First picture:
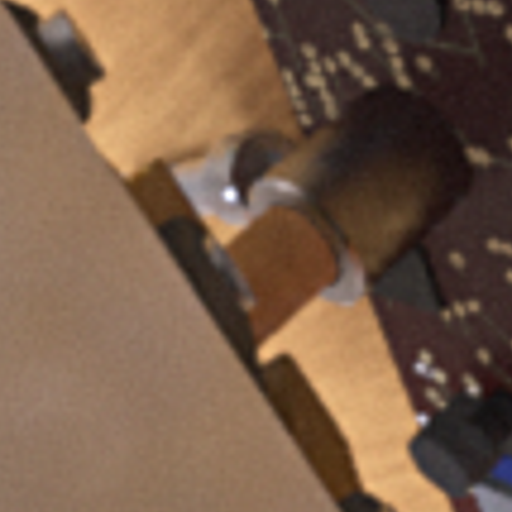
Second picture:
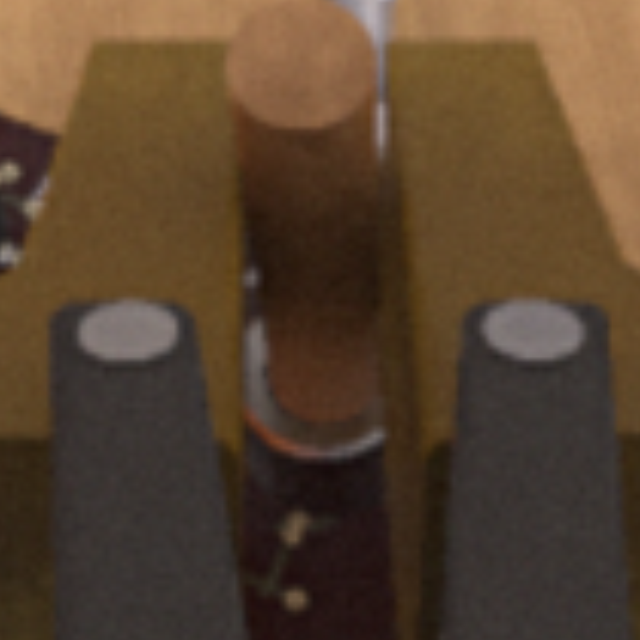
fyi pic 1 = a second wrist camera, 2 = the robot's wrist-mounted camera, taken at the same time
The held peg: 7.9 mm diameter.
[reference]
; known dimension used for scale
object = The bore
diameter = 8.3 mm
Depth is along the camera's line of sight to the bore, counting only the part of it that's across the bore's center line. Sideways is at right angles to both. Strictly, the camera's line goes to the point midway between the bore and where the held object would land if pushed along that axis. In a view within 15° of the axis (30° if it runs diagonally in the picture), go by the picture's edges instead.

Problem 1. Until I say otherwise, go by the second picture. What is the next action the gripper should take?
It's lined up and straight, so slide it straight in.
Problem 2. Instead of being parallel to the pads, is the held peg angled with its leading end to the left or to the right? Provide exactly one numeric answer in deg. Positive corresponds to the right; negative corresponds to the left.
3
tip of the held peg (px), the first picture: (299, 245)
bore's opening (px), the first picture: (302, 245)
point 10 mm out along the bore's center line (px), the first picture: (215, 322)
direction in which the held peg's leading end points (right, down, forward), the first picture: [0.69, -0.58, 0.43]
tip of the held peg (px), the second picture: (325, 368)
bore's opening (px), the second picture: (322, 369)
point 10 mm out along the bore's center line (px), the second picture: (318, 313)
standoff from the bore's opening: 0.2 mm
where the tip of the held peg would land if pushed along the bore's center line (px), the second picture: (325, 369)
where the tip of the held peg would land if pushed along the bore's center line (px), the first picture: (300, 243)
